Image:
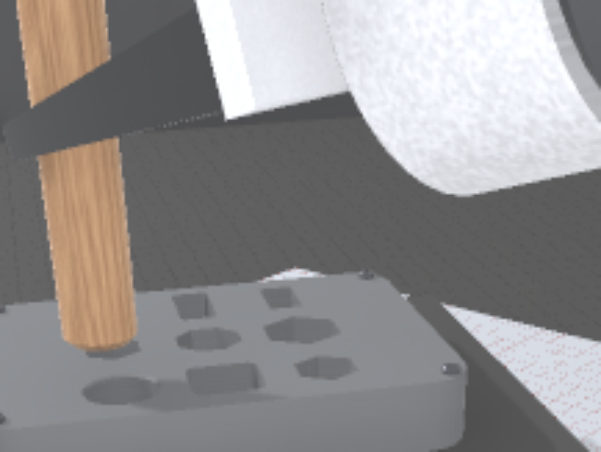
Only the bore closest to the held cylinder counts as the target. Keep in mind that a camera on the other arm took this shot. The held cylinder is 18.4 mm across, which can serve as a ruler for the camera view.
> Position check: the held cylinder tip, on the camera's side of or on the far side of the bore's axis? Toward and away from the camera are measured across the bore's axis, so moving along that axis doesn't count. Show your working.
Tip at [101, 341], bore at [121, 389]
Gap along the axis ≈ 11.2 mm
Pushed straight in, it lands at [106, 384]
Its miss has a component of 6.2 px away from the camera
Scale that way ≈ 1.5 px/mm
Offset = 6.2 / 1.5 = 4.1 mm
Answer: far side
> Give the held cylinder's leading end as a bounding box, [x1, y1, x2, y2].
[72, 331, 130, 351]
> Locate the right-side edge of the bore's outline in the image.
[158, 385]
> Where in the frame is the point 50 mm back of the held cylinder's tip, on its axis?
[75, 121]
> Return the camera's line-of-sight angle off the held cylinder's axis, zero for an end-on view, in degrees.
71 degrees
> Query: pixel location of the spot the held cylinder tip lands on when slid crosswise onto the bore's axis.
[116, 345]
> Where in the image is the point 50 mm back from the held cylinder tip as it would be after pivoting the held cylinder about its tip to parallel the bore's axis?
[72, 122]
